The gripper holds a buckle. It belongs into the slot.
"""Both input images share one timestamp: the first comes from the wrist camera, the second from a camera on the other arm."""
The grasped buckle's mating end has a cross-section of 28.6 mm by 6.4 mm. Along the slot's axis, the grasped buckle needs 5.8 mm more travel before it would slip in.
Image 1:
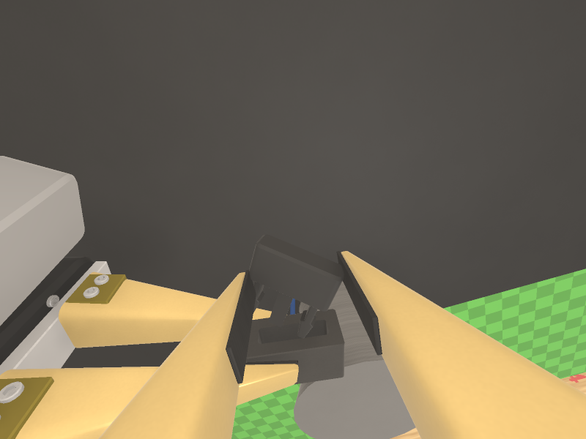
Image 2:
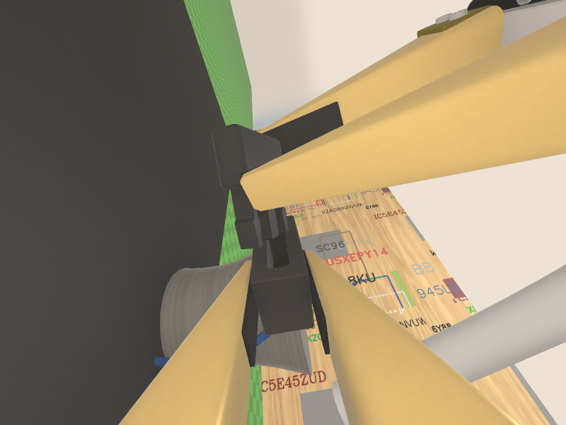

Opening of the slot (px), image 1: (292, 331)
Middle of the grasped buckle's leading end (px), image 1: (277, 319)
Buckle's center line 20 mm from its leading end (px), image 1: (290, 285)
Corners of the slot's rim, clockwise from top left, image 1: (258, 328), (325, 319), (329, 334), (257, 344)
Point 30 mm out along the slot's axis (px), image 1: (285, 279)
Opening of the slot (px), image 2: (276, 242)
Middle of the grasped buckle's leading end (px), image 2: (267, 238)
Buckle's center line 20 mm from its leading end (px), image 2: (257, 180)
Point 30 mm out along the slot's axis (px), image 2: (261, 164)
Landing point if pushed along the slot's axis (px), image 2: (270, 252)
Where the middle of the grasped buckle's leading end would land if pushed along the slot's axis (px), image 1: (278, 328)
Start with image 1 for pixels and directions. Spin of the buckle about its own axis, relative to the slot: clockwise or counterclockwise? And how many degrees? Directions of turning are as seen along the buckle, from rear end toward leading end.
22° clockwise
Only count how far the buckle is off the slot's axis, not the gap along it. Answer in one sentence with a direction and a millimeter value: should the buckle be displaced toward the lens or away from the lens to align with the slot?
It should be displaced 2.9 mm toward the lens.
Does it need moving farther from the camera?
No.
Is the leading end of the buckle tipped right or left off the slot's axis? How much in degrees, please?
22° left
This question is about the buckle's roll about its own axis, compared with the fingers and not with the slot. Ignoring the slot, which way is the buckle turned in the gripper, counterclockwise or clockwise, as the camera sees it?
It's turned clockwise in the gripper.
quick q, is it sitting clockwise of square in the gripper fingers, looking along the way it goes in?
yes
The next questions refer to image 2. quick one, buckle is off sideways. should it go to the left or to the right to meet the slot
to the right
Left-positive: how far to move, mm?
-2.8 mm
